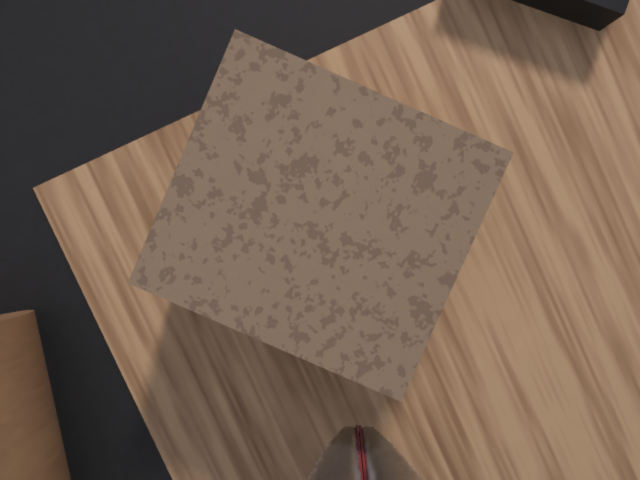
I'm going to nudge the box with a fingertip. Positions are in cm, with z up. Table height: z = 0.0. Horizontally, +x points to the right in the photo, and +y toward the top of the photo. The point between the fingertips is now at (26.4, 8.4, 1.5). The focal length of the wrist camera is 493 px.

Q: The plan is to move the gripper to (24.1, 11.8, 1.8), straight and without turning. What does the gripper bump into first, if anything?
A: The box

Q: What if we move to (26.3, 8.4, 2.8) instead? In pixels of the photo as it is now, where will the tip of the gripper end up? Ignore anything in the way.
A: (356, 475)
